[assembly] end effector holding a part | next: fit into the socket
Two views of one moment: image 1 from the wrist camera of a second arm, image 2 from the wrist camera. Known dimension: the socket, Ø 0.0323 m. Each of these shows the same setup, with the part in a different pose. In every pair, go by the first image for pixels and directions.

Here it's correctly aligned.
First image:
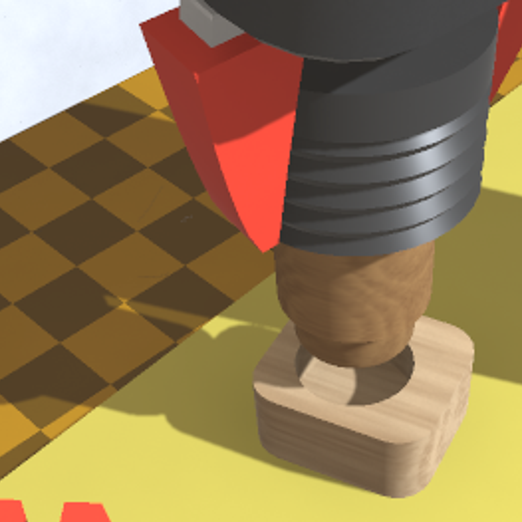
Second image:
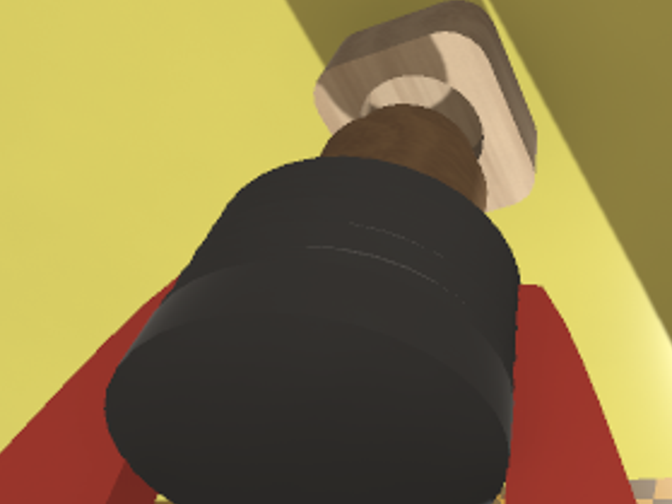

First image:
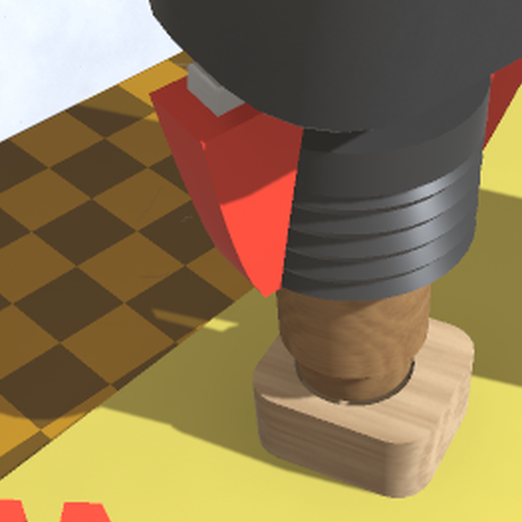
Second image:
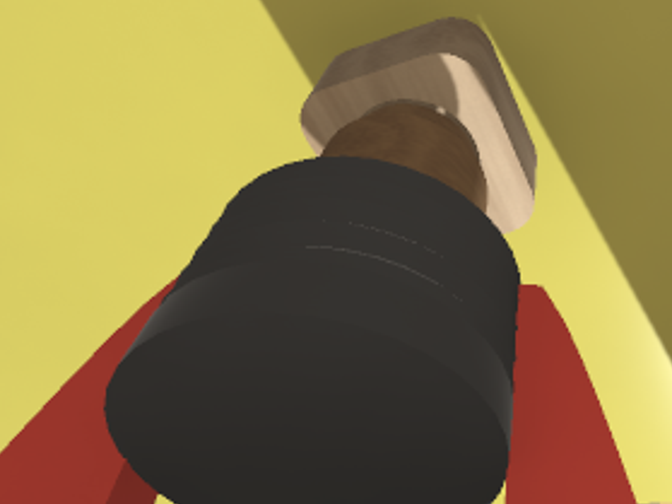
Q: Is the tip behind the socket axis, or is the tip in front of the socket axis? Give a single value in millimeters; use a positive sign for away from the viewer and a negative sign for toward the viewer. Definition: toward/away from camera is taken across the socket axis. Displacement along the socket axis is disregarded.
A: 0

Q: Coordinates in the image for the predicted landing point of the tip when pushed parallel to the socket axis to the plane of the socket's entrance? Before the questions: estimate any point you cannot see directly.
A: [354, 361]

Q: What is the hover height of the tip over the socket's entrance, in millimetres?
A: 0 mm

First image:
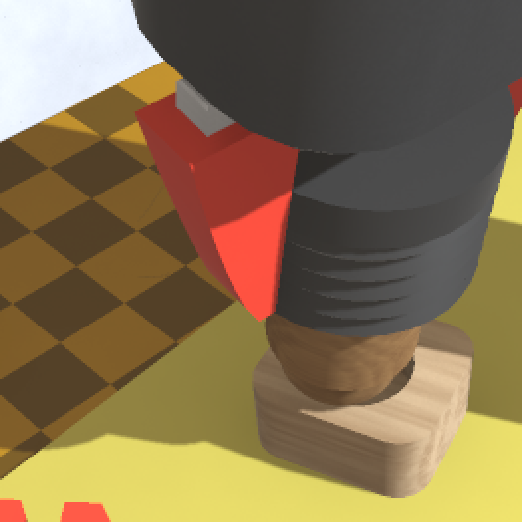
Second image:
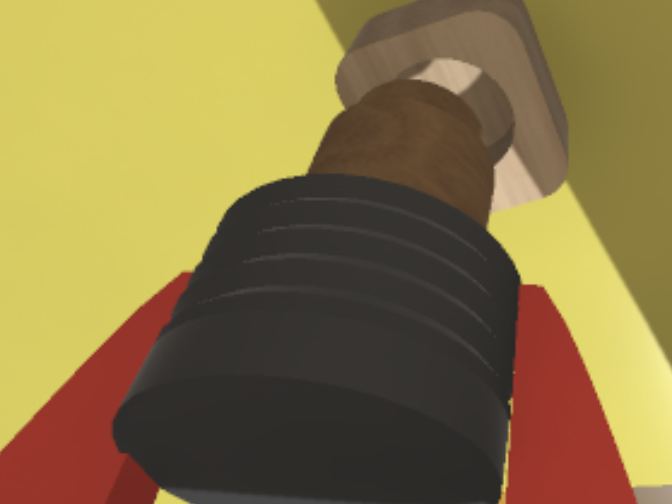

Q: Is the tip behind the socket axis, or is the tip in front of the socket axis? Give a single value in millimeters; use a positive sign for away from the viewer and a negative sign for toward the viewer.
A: -4

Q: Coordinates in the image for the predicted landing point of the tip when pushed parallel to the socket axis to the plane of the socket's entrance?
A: [339, 373]

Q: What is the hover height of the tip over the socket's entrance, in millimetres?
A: 5 mm

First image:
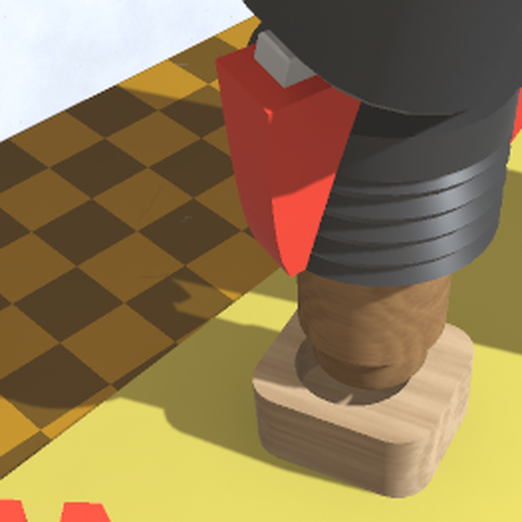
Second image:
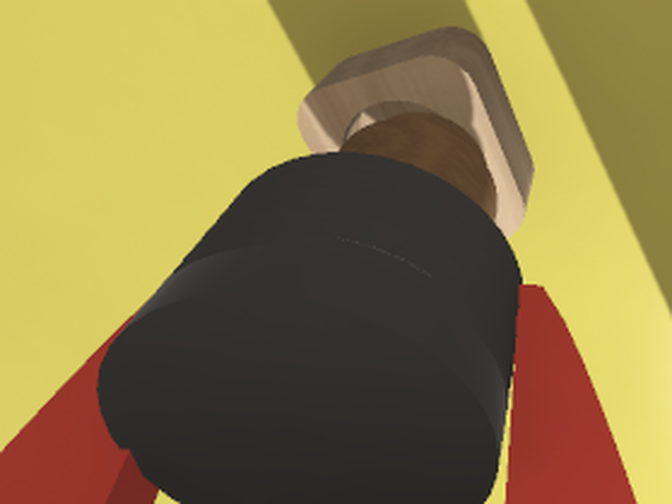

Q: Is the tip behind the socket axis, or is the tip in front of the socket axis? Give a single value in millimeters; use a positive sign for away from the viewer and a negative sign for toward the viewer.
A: 3

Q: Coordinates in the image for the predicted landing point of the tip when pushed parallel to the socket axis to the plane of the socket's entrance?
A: [370, 352]

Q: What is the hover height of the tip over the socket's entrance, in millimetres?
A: 1 mm

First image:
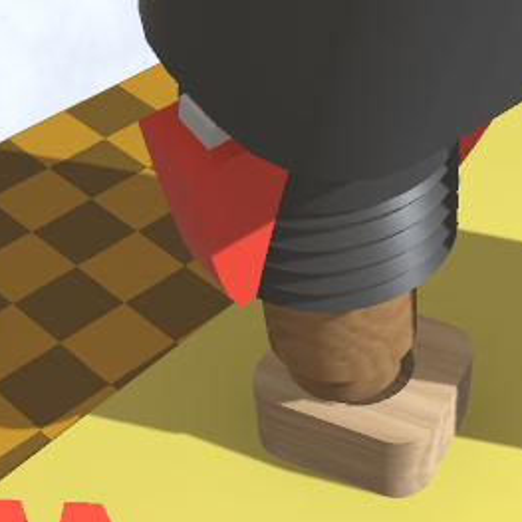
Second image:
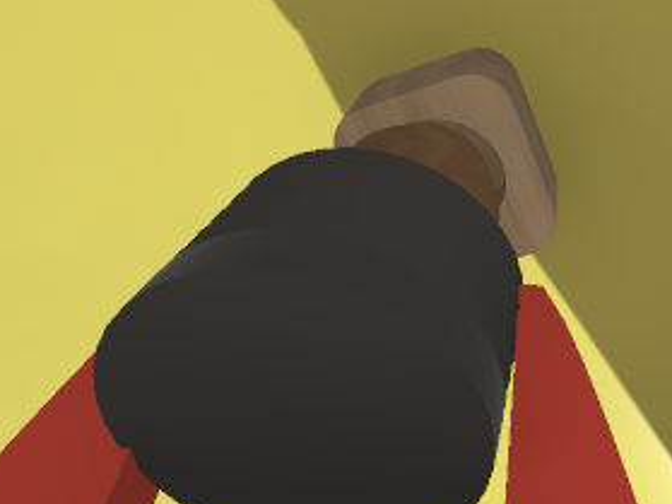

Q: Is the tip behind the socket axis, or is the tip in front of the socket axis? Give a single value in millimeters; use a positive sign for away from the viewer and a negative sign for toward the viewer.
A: -1

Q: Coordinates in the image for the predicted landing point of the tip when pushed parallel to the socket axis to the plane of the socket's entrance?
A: [345, 364]

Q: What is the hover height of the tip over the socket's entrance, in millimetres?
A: 2 mm
